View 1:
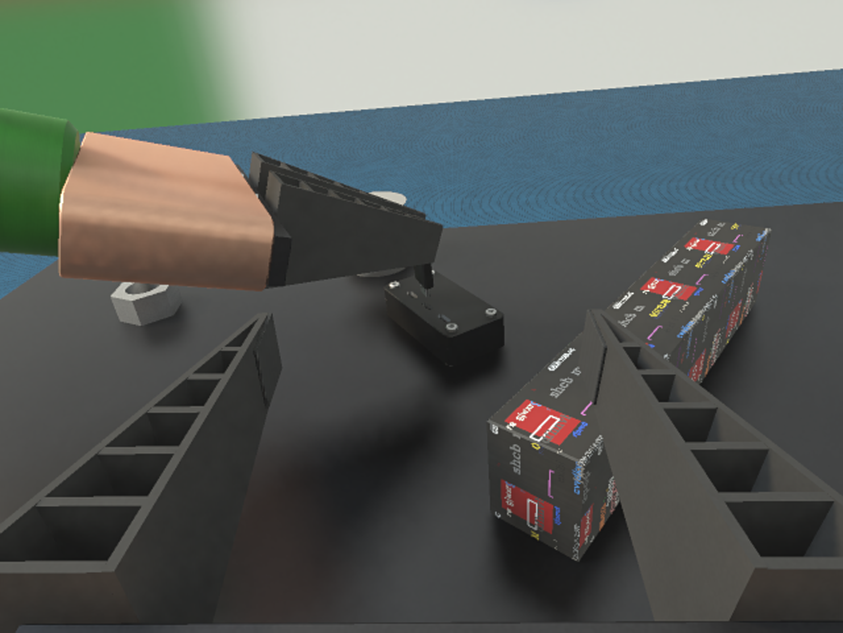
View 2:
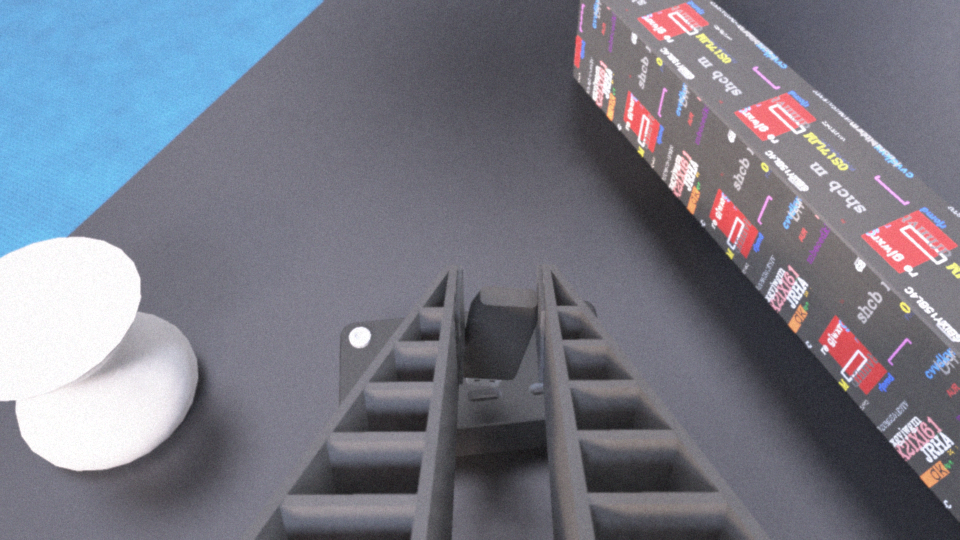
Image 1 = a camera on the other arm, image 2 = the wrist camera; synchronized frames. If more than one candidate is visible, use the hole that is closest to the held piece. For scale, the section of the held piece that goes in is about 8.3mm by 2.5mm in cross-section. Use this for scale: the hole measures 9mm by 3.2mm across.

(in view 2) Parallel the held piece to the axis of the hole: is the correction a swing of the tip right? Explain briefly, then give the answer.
Tip at (483, 381)
30 mm back along its center line: (500, 324)
If it were straight, that would be at (479, 312)
The difference has a component of 20.3 px right
At about 4.85 px/mm, that's 20.3 / 4.85 = 4.2 mm
Its upper end leans asin(4.2 / 30) = 8° that way, so its tip points left
Final answer: Yes

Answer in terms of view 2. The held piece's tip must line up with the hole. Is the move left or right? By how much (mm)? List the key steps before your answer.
Tip at (483, 381), hole at (484, 394)
Gap along the axis ≈ 7.1 mm
Pushed straight in, it lands at (483, 395)
Its miss has a component of 0.3 px left
Scale that way ≈ 4.03 px/mm
Offset = 0.3 / 4.03 = 0.1 mm
Final answer: 0.1 mm right

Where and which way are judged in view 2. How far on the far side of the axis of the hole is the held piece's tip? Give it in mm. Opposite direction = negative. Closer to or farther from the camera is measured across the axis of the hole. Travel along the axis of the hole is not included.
0.0

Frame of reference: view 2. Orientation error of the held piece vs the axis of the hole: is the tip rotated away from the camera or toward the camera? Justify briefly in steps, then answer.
Tip at (483, 381)
30 mm back along its center line: (500, 324)
If it were straight, that would be at (479, 312)
The difference has a component of 11.8 px toward the camera
At about 4.08 px/mm, that's 11.8 / 4.08 = 2.9 mm
Its upper end leans asin(2.9 / 30) = 6° that way, so its tip points away from the camera
Final answer: Away

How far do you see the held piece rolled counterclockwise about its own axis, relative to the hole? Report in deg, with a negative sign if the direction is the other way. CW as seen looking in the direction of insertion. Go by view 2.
-6

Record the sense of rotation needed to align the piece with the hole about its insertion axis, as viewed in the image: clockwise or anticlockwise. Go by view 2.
anticlockwise
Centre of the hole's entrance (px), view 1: (427, 306)
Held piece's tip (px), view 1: (426, 293)
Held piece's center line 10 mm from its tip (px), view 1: (423, 277)
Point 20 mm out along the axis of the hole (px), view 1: (423, 270)
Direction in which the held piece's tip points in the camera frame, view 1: [0.11, 0.77, 0.63]
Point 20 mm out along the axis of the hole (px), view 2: (481, 354)
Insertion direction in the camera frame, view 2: [0.02, 0.60, 0.80]
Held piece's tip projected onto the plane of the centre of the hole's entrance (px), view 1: (427, 305)
